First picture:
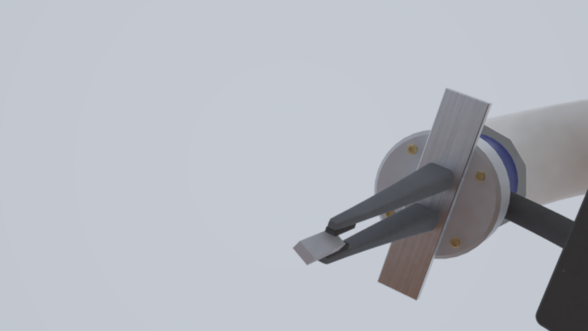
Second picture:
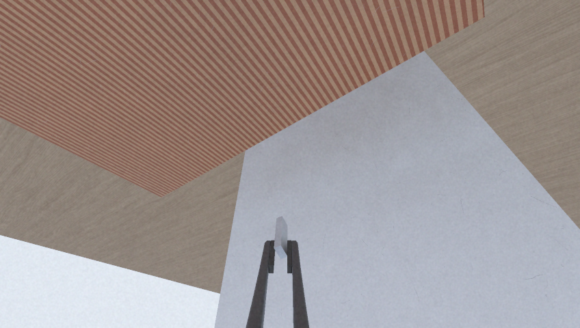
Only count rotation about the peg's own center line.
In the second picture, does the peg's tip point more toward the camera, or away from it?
away
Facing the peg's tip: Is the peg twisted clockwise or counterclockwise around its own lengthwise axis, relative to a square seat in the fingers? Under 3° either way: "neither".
clockwise
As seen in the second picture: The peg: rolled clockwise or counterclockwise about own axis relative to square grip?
counterclockwise
